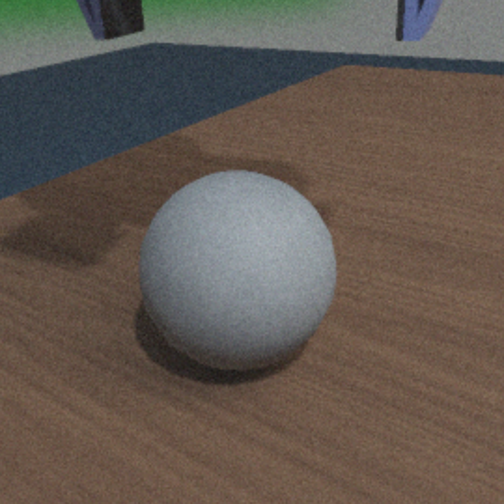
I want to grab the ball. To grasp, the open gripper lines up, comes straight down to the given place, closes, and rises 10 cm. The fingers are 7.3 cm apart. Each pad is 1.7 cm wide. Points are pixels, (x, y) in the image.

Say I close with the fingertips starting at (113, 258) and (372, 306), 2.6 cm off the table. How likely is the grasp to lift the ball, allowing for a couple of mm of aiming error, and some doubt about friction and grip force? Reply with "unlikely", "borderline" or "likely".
likely
